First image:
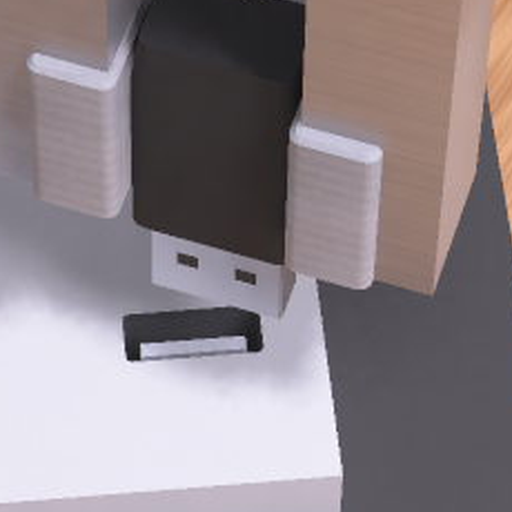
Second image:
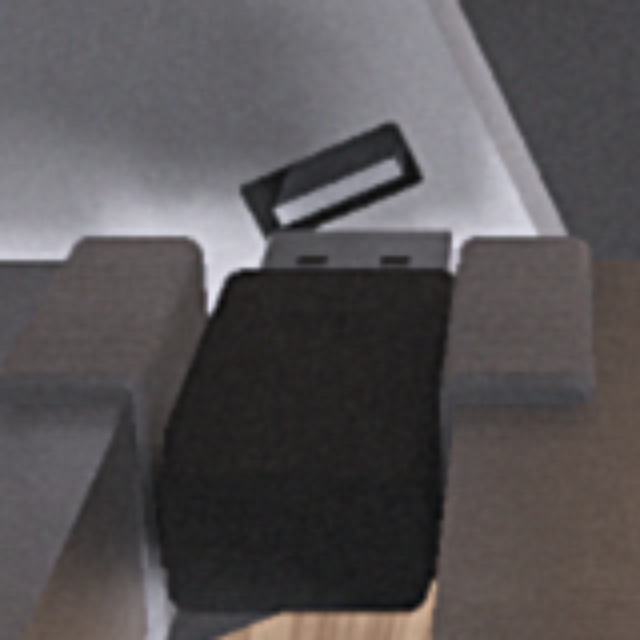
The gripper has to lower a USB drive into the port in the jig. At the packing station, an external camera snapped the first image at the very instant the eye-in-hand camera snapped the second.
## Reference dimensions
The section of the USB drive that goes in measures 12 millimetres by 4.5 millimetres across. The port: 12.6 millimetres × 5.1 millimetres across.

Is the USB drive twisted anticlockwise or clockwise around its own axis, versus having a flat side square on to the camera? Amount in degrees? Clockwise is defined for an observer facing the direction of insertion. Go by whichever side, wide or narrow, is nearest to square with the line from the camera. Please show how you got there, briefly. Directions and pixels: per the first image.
Across its leading end, its midline runs from (159, 264) to (289, 300)
Square to the camera, that would run from (156, 281) to (292, 283)
So it's rolled about 17° clockwise
Answer: 17 degrees clockwise
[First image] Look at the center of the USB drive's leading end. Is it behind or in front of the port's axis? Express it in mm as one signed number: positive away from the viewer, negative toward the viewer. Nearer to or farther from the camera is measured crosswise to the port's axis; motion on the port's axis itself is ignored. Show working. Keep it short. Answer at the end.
The first image: leading end at (224, 282), port at (192, 333)
The second image: leading end at (363, 261), port at (331, 184)
Let g be the gap along the axis, d the offset away from the first image's camera, and s the offset to the right in the first image
s ≈ 2.8 mm
In the first image it looks 4.5 mm out along the axis: 0.52 g + 0.86 d - 0.01 s = 4.5
In the second image it looks 4.2 mm out along the axis: 0.34 g - 0.75 d - 0.56 s = 4.2
Solving: g = 12.2 mm, d = -2.1 mm
Answer: -2.1
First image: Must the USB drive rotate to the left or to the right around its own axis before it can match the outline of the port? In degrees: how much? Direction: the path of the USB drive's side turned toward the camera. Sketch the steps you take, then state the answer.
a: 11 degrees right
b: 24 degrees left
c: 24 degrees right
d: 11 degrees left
Across its leading end, its midline runs from (159, 264) to (289, 300)
Matched to the port, that would run from (156, 287) to (291, 277)
So it's rolled about 24° to the left
Answer: c
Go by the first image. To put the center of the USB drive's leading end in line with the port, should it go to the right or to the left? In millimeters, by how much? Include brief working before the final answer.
Leading end at (224, 282), port at (192, 333)
Gap along the axis ≈ 12.2 mm
Pushed straight in, it lands at (223, 353)
Its miss has a component of 30.7 px to the right
Scale that way ≈ 10.99 px/mm
Offset = 30.7 / 10.99 = 2.8 mm
Answer: 2.8 mm left
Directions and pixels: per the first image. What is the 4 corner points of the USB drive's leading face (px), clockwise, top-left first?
(167, 243), (296, 280), (281, 321), (151, 284)
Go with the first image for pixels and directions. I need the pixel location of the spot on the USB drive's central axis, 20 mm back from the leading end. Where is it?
(226, 156)
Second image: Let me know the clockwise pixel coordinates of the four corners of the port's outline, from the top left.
(236, 187), (395, 118), (426, 181), (269, 248)
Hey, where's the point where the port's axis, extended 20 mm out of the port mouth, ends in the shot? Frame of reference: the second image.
(298, 289)
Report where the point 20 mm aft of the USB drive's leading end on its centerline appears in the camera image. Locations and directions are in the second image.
(332, 386)
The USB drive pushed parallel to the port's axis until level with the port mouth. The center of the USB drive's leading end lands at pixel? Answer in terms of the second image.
(378, 199)
